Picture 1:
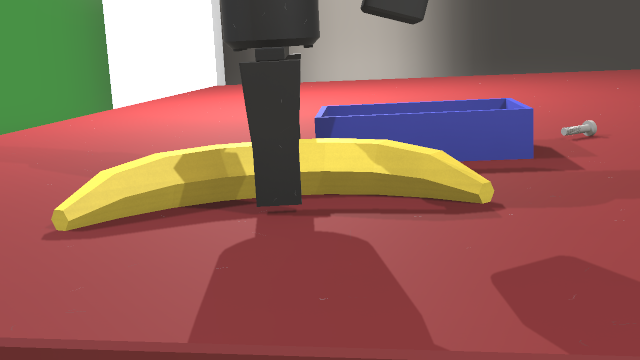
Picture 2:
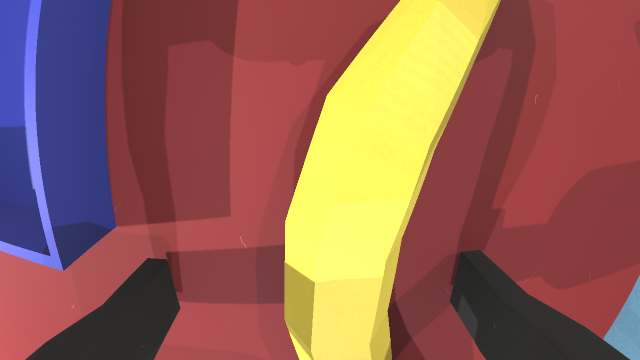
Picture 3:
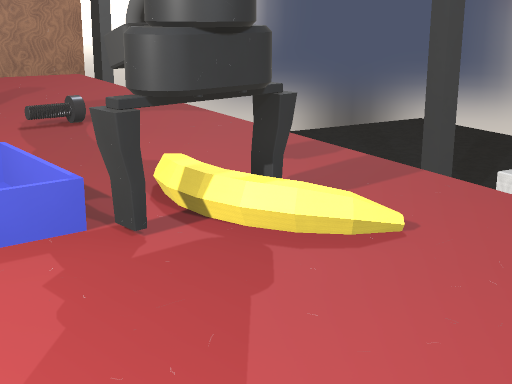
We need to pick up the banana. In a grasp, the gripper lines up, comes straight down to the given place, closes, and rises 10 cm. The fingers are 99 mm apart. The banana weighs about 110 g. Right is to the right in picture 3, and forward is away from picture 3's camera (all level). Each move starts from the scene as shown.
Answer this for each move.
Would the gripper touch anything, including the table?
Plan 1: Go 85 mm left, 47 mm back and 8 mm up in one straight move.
Yes.
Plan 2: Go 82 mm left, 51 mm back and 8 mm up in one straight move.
Yes.
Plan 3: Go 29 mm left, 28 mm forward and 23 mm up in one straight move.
No.
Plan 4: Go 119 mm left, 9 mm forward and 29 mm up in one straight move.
Yes.
